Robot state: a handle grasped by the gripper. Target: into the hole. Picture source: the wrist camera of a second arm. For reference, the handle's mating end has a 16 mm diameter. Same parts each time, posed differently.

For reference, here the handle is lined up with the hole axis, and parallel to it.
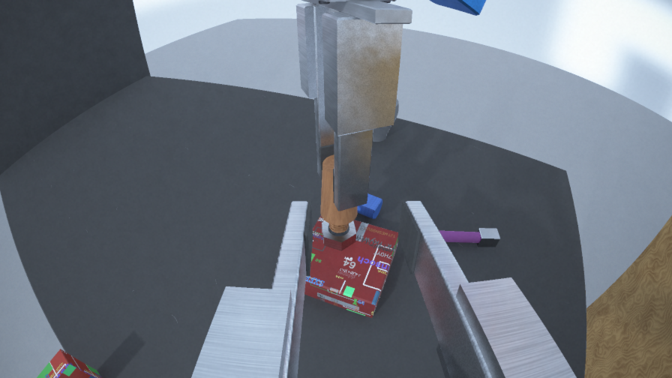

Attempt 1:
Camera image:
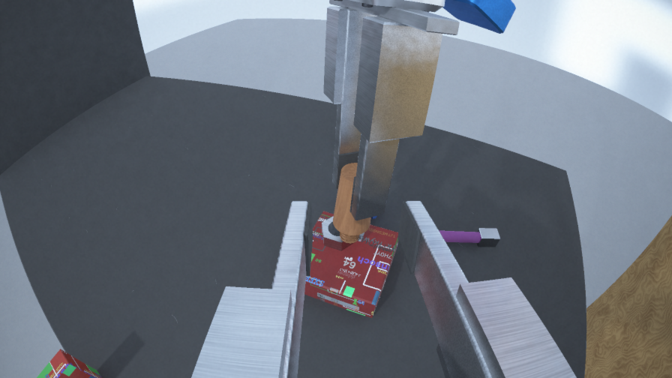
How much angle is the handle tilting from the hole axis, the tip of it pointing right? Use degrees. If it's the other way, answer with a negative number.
-3
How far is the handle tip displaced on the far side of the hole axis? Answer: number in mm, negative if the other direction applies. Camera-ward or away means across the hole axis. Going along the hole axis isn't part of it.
-8.7
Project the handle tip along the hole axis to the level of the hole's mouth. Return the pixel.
[349, 236]

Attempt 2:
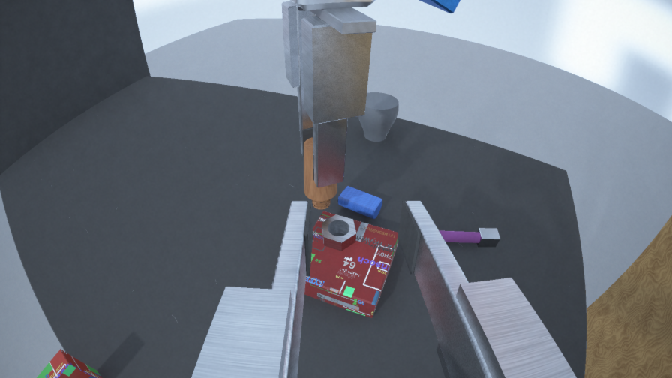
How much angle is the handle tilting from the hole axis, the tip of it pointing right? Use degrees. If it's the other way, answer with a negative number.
0
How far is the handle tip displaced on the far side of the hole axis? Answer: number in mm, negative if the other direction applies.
+28.1
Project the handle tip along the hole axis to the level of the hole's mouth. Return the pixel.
[321, 203]

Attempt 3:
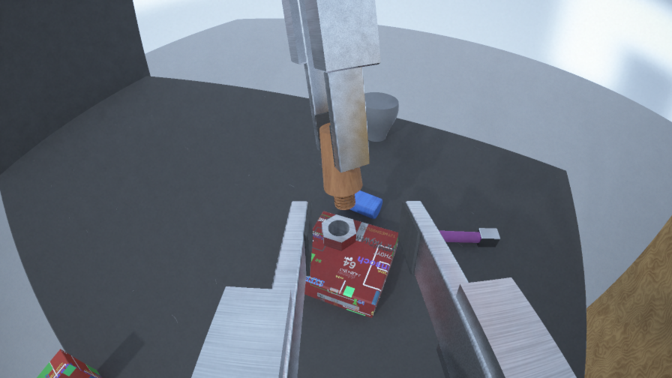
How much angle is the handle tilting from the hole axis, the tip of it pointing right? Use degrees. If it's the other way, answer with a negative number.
+6
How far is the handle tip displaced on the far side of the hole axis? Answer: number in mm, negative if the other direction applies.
+2.2
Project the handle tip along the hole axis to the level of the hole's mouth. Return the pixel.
[344, 226]

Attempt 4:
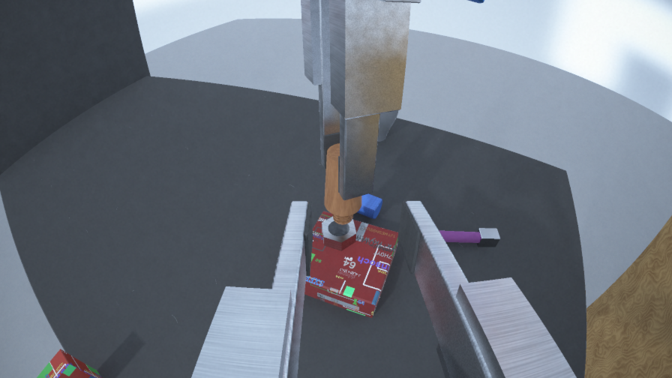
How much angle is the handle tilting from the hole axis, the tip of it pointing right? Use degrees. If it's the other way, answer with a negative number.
0
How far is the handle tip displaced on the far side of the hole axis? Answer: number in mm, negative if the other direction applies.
+1.4
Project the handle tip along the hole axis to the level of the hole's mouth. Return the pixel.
[342, 226]

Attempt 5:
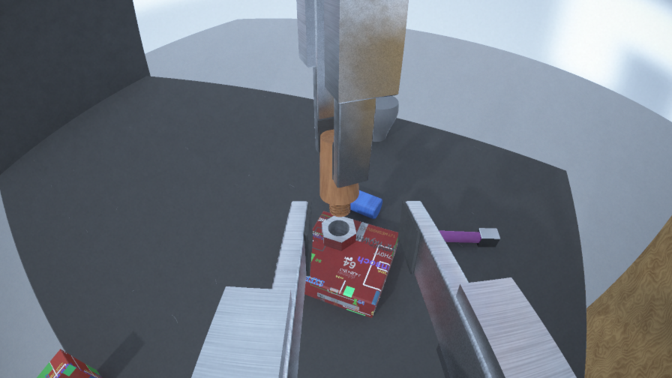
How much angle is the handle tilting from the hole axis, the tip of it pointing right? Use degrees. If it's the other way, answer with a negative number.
+2
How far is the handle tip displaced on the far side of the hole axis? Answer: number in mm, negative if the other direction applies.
-2.0
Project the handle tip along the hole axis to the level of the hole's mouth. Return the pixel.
[339, 229]

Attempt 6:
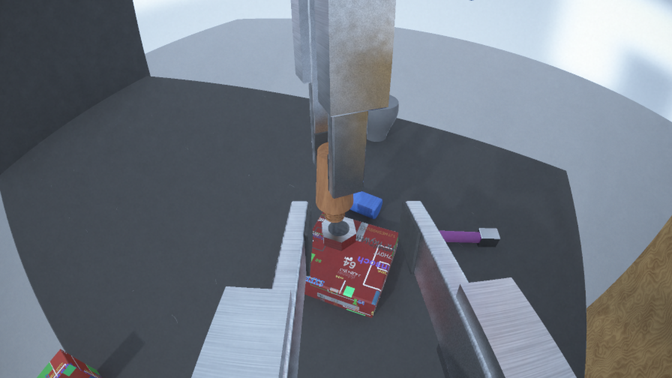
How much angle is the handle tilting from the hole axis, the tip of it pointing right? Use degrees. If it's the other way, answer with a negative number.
0
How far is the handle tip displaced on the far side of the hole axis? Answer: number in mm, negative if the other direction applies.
+2.2
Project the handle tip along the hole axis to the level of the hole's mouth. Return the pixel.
[334, 225]

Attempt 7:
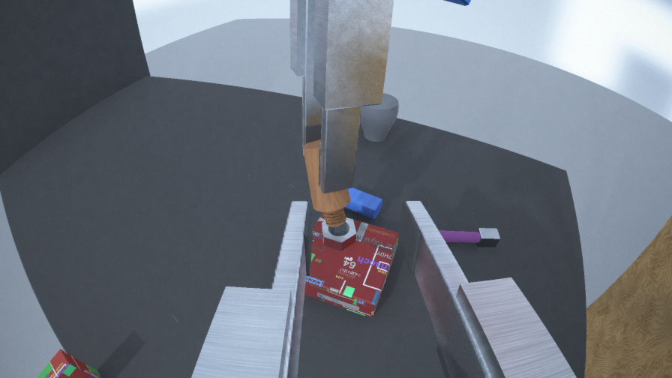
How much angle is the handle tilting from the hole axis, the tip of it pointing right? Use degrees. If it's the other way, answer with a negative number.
+11
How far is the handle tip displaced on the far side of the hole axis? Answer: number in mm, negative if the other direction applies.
-6.7
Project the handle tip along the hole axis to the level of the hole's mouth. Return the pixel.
[336, 234]
